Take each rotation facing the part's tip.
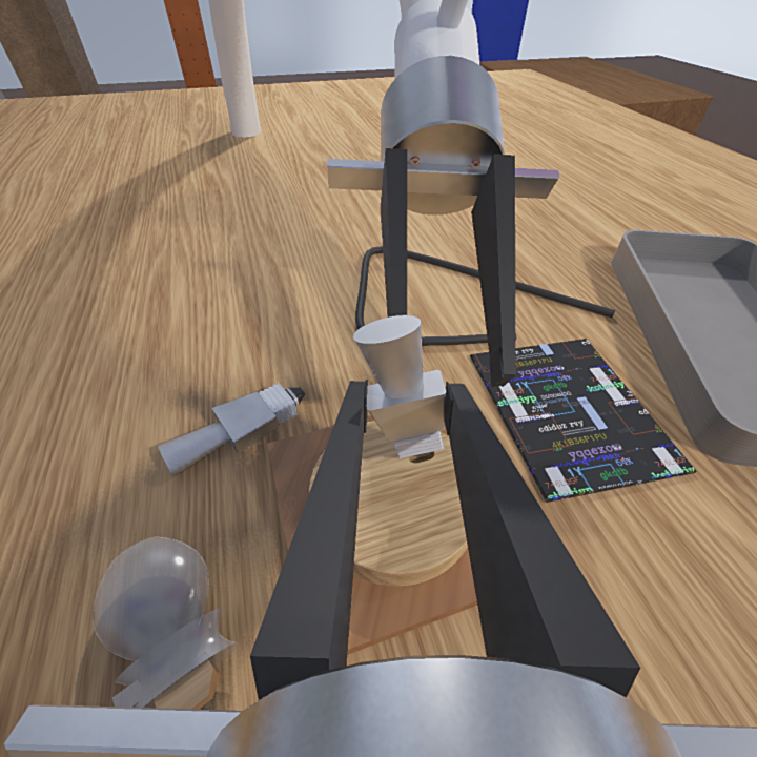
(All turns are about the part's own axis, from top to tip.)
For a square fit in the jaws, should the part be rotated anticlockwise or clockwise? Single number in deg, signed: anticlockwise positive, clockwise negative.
+8
